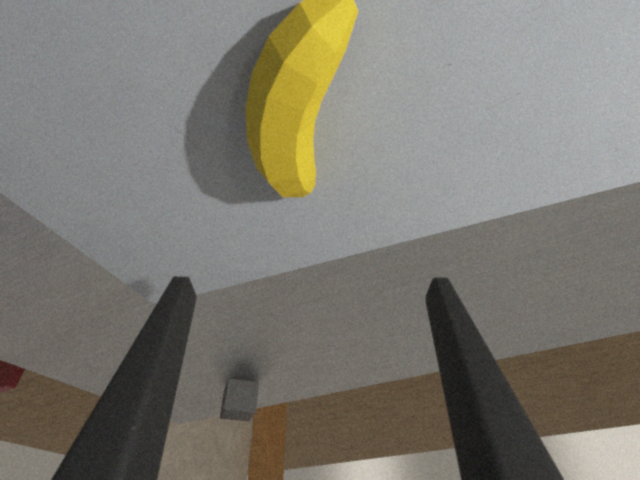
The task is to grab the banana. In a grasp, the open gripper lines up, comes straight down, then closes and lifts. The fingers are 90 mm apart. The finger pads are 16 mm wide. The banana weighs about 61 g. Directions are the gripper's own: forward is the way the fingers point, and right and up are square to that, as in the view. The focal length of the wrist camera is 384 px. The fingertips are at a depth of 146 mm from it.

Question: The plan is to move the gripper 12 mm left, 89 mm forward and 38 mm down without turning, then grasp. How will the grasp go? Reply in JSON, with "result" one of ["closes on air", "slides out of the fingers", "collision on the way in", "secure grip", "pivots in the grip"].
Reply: {"result": "slides out of the fingers"}

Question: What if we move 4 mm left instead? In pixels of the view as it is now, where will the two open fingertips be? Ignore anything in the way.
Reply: (181, 286) and (417, 287)

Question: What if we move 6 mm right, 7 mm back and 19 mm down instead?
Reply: (215, 326) and (436, 327)
